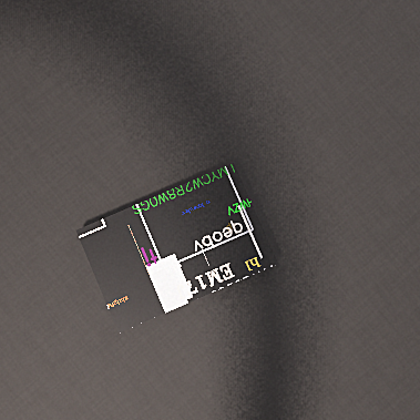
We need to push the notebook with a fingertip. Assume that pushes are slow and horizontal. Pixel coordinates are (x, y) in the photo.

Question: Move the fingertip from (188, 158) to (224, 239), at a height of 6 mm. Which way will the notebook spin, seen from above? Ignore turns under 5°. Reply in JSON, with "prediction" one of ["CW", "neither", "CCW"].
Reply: {"prediction": "CW"}
